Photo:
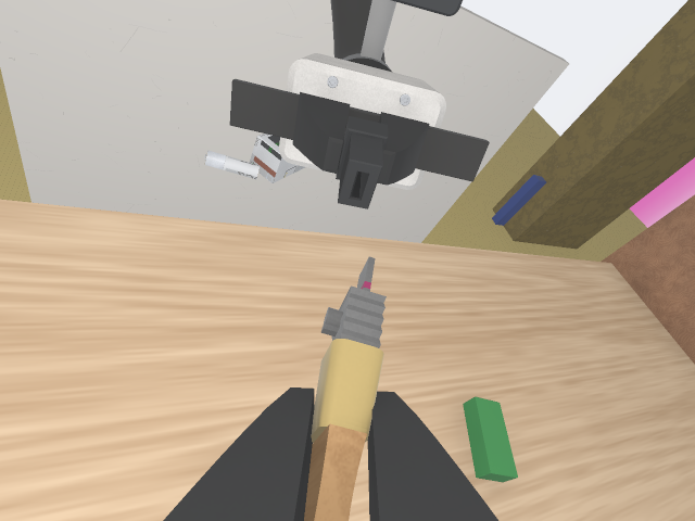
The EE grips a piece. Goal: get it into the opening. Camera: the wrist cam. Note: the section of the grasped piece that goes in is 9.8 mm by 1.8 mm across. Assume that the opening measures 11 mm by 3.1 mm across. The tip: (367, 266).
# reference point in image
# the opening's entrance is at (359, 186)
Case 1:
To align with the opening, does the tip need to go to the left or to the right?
Left
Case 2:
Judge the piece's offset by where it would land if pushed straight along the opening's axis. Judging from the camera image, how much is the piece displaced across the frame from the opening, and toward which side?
3.4 mm toward the right
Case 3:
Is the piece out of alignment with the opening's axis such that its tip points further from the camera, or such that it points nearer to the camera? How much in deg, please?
Further, 0.9°
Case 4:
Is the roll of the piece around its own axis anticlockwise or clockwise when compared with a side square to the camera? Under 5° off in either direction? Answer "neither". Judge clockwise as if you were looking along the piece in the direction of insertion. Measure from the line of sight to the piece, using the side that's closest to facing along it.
Clockwise
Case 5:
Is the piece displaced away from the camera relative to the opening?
Yes
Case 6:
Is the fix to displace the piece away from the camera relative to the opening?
No
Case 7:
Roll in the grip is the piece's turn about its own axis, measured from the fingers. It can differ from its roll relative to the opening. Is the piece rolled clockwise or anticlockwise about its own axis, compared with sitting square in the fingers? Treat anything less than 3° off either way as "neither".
Clockwise
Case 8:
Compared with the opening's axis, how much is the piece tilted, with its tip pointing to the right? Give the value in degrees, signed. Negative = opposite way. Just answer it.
+6.4
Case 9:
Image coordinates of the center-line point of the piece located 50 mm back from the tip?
(335, 450)
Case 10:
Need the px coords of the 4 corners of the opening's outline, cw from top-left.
(358, 172), (367, 174), (359, 199), (351, 197)
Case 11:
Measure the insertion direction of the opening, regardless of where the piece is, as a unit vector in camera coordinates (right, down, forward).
[0.05, -0.77, 0.64]
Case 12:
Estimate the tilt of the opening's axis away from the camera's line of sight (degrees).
38.8°
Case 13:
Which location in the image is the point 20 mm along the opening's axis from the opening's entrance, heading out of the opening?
(356, 228)
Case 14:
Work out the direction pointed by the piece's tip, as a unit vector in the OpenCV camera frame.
[0.16, -0.75, 0.65]
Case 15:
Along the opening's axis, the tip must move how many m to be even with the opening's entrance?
0.0314 m
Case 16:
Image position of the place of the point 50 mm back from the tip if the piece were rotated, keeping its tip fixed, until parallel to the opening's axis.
(362, 454)
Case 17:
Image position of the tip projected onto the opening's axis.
(355, 256)
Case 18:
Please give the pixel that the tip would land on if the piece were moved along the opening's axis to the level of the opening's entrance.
(368, 196)
